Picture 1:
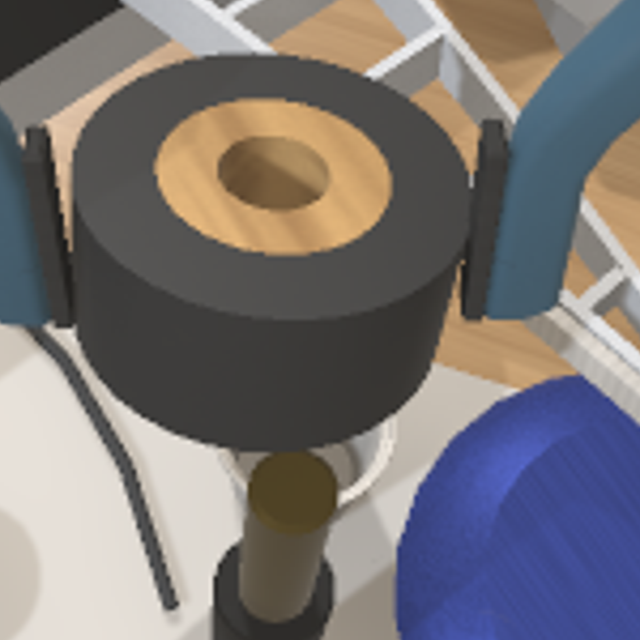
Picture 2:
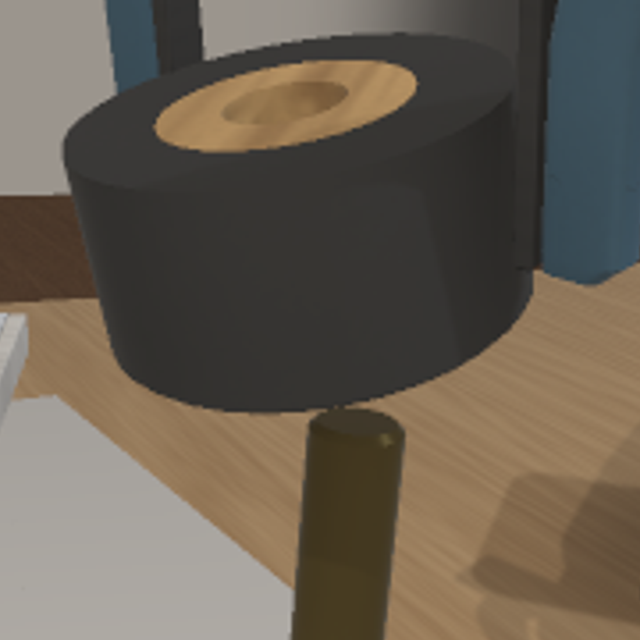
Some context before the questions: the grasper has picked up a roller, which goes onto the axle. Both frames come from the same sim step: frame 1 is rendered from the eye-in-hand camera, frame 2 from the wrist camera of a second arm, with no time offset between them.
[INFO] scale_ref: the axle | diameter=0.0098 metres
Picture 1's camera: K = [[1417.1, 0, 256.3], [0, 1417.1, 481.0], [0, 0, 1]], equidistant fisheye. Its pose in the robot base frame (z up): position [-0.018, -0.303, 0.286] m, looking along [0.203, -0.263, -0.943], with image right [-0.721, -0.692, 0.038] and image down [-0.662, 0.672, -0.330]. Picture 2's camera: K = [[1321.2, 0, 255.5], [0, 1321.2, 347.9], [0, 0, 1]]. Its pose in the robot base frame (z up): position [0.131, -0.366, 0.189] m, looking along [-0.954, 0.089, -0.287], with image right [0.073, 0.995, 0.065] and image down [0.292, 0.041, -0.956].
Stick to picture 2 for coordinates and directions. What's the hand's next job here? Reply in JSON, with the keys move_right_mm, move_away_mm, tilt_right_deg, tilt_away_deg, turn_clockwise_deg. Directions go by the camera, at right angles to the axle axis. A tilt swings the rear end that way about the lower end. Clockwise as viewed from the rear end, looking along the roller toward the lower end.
{"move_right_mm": 4.4, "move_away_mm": 13.3, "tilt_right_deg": 13, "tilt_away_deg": 12, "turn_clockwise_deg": 0}
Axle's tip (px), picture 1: (293, 488)
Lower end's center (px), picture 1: (256, 312)
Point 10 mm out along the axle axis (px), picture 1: (300, 455)
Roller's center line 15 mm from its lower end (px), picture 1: (270, 200)
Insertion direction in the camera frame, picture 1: [-0.04, 0.33, 0.94]
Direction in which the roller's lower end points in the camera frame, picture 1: [-0.09, 0.59, 0.80]
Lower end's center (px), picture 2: (319, 307)
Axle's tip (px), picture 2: (357, 421)
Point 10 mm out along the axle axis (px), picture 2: (366, 323)
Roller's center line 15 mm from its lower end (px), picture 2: (291, 143)
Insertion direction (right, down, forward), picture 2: [-0.07, 0.96, 0.29]
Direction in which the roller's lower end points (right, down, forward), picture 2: [0.17, 0.87, 0.46]
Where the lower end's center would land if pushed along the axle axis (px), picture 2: (306, 466)
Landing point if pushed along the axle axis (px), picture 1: (250, 372)
